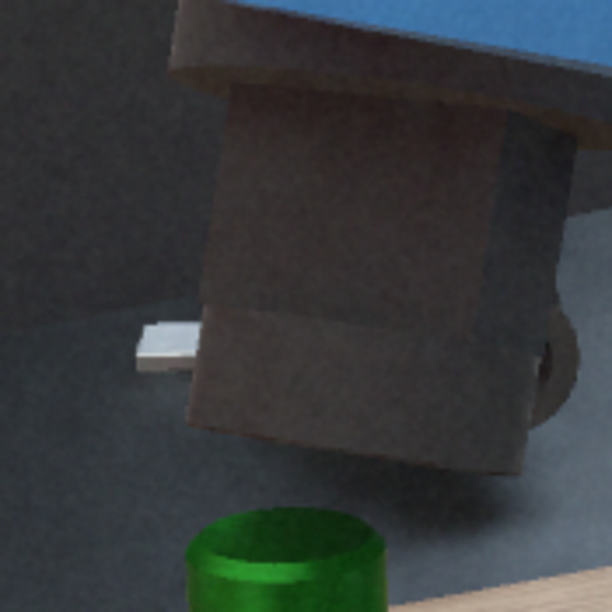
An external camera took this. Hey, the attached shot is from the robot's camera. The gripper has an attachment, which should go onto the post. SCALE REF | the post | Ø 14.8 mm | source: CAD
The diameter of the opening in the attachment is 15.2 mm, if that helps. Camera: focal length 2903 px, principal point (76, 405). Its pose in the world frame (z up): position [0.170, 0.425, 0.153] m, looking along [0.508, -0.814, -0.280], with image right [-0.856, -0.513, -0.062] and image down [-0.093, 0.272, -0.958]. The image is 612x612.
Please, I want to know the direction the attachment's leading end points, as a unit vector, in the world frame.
[0.05, 0.34, -0.94]
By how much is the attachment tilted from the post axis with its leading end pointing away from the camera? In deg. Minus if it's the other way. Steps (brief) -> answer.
If it were straight, the attachment would be seen about 73° from end-on
It's seen about 89° from end-on
Its top leans 89 - 73 = 16° farther from the camera, so its leading end points closer to the camera
Answer: -16
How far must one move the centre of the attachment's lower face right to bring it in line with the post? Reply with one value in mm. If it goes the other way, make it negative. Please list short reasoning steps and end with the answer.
Leading end at (352, 451), post at (285, 534)
Gap along the axis ≈ 5.9 mm
Pushed straight on, it lands at (355, 528)
Its miss has a component of 70.2 px right
Scale that way ≈ 13.6 px/mm
Offset = 70.2 / 13.6 = 5.2 mm
Answer: -5.2
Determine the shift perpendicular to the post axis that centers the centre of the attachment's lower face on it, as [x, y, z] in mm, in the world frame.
[4.2, 3.1, 0.0]
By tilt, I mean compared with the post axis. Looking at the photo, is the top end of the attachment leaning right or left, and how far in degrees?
Right, 11°
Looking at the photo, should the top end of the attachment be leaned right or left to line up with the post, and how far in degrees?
Left, 11°
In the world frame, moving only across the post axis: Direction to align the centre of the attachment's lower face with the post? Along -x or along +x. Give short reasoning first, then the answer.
Move right ≈ -5.2 mm, along [-0.89, -0.46, 0.00]
Move farther from the camera ≈ -0.8 mm, along [0.46, -0.89, 0.00]
x: -5.2 × -0.89 + -0.8 × 0.46 = 4.3 mm
Answer: +x
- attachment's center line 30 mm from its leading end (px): (415, 46)
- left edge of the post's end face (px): (198, 537)
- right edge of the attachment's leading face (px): (520, 478)
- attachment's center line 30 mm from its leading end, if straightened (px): (336, 45)
